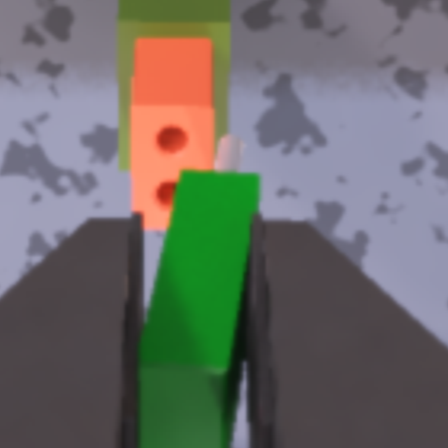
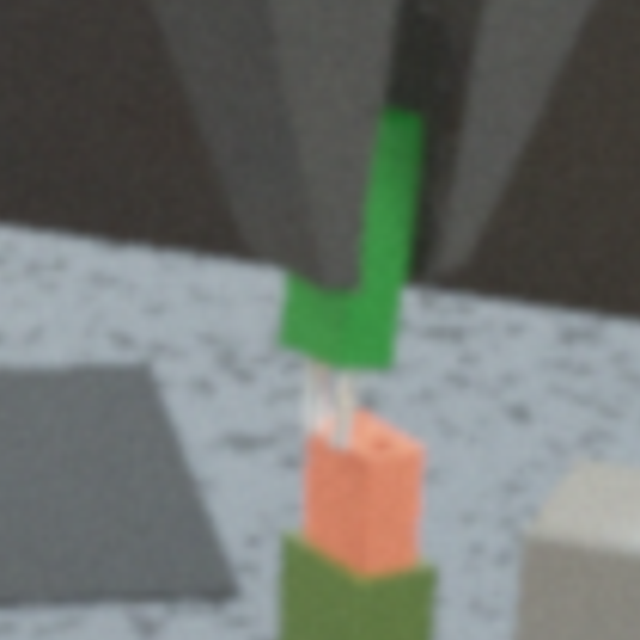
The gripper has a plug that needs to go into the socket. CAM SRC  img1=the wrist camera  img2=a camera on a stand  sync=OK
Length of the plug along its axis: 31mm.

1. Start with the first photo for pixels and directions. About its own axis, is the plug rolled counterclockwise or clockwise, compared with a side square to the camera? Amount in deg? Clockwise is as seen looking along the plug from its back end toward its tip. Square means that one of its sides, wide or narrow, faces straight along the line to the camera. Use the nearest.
8° counterclockwise

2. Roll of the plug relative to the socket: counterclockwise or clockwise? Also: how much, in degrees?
0°

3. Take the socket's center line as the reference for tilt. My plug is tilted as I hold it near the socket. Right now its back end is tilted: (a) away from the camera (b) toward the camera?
a

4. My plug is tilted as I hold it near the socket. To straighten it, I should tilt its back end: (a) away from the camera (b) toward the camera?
b

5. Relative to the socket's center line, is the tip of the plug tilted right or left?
right

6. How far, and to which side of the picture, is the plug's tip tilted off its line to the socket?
7° to the right
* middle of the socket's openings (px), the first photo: (172, 168)
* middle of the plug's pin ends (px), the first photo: (230, 171)
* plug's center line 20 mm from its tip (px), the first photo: (200, 329)
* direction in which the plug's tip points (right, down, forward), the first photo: [0.14, -0.56, 0.81]
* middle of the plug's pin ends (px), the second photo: (325, 438)
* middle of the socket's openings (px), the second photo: (365, 435)
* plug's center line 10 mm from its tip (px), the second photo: (337, 334)
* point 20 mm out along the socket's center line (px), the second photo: (377, 230)
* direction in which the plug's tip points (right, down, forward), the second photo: [-0.10, 0.89, 0.44]
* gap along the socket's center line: 0.5 mm
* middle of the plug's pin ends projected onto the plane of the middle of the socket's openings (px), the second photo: (325, 443)
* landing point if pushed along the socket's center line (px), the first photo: (230, 168)
